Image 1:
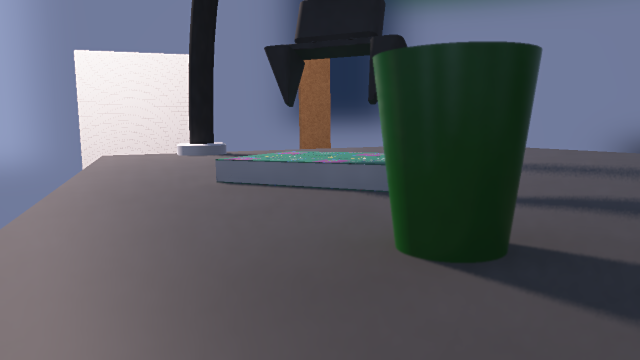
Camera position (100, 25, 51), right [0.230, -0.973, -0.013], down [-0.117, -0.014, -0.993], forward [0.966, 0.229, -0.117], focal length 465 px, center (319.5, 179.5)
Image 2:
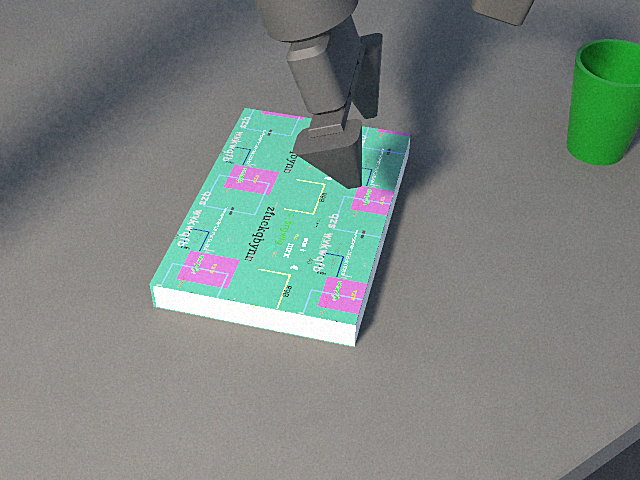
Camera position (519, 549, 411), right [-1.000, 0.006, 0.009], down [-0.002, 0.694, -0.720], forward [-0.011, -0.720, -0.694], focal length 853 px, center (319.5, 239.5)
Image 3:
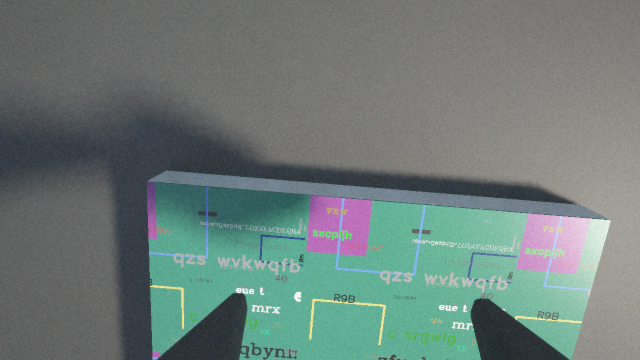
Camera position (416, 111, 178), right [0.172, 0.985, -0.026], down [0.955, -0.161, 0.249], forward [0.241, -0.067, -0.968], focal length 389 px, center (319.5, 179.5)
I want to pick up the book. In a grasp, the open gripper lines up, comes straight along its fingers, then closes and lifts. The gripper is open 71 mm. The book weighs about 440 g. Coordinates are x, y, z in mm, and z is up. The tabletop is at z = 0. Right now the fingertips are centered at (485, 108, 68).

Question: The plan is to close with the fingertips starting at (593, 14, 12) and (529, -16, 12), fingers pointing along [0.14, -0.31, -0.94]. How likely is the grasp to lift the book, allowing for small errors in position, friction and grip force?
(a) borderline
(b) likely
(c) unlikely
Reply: c
